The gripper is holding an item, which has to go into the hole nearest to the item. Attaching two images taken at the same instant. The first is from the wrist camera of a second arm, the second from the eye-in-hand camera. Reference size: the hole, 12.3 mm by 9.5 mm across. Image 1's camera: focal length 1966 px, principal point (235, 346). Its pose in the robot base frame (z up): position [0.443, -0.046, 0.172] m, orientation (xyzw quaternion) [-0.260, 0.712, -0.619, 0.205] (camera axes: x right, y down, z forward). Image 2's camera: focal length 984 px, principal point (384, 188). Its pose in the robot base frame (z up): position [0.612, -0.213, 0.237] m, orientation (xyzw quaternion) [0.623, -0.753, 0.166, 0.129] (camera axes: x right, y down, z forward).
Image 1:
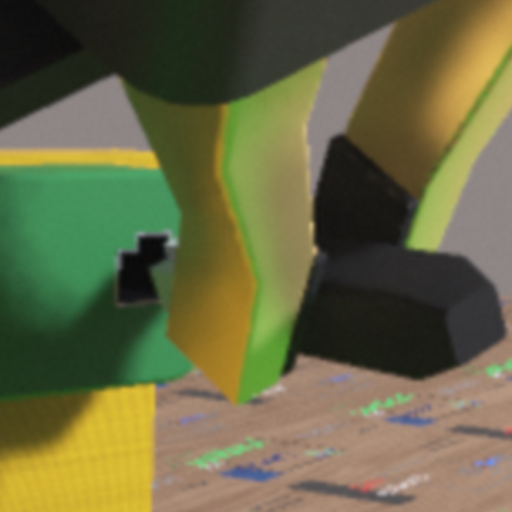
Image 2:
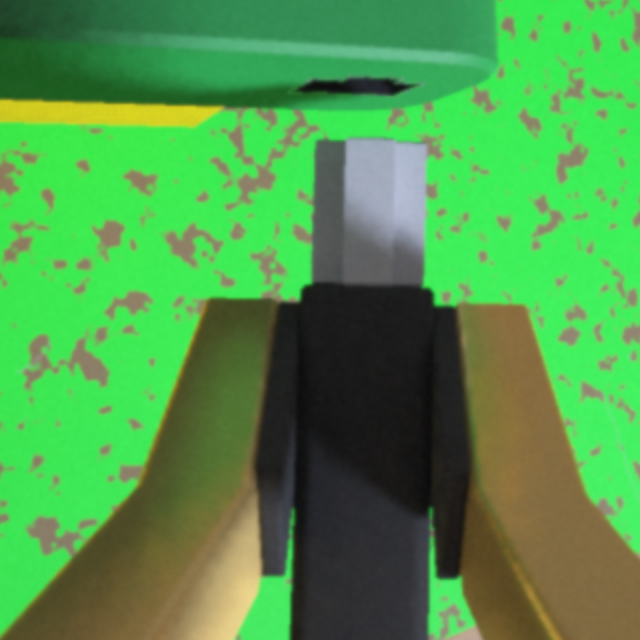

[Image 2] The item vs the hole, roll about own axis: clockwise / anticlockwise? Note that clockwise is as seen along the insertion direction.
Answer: Anticlockwise
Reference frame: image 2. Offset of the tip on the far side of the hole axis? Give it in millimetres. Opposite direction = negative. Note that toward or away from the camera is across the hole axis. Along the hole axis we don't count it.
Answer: -0.6
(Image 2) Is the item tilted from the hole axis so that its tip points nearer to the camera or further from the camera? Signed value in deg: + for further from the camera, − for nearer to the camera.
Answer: 1
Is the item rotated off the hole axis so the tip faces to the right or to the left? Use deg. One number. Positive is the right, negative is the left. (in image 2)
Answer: 3
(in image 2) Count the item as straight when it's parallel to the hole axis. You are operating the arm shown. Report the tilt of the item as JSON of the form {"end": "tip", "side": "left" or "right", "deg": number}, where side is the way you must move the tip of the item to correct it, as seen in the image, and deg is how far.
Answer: {"end": "tip", "side": "left", "deg": 3}
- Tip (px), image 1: (187, 272)
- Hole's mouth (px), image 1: (152, 275)
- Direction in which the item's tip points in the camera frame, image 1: [-0.62, -0.14, 0.78]
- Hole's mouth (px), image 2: (355, 87)
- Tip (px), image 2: (370, 144)
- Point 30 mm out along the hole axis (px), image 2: (365, 368)
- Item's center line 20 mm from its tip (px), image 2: (366, 333)
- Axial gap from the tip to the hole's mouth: 6.3 mm
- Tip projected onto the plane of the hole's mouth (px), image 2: (368, 86)
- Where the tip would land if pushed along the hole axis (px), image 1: (158, 267)
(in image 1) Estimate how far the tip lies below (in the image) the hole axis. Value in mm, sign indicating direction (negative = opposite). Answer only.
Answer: -1.3
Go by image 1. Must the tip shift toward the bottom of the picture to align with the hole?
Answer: Yes
